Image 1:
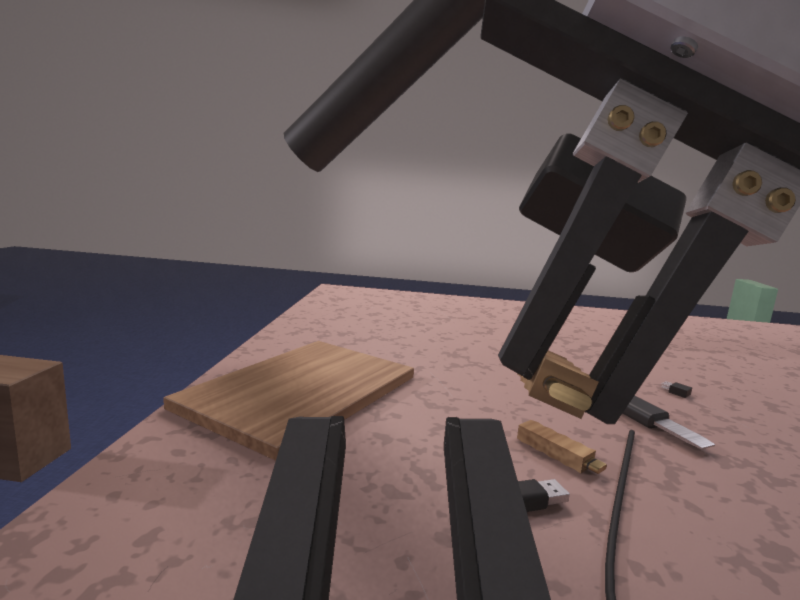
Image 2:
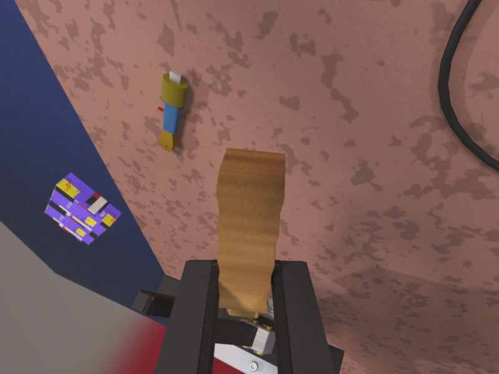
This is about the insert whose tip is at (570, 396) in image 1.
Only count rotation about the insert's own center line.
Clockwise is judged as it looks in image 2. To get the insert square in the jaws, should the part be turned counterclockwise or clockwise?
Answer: counterclockwise
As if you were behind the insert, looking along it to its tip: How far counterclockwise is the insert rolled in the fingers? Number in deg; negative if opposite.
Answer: -6
